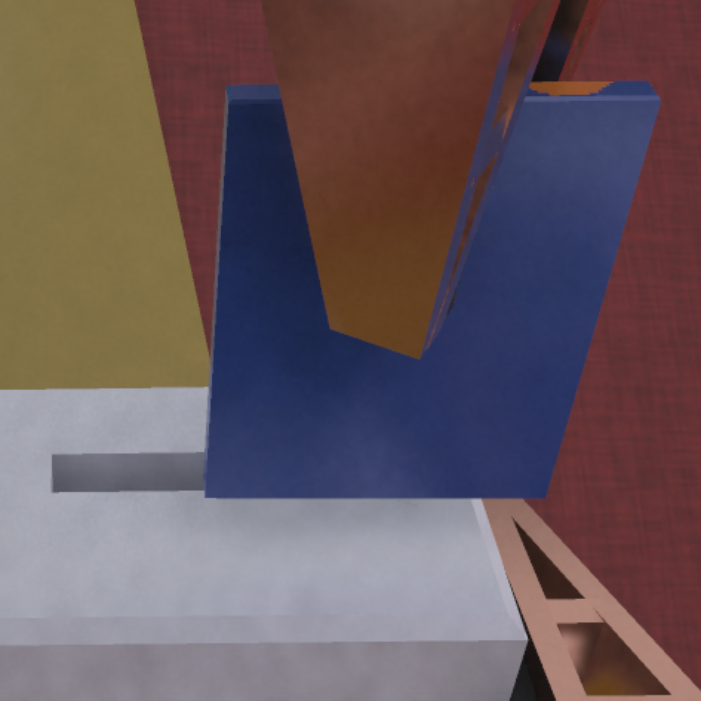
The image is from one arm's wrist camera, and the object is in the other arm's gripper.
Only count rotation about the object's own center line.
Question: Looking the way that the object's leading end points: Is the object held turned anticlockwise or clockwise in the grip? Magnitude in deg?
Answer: anticlockwise, 31°
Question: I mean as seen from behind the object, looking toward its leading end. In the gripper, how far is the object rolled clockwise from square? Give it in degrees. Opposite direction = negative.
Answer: -31
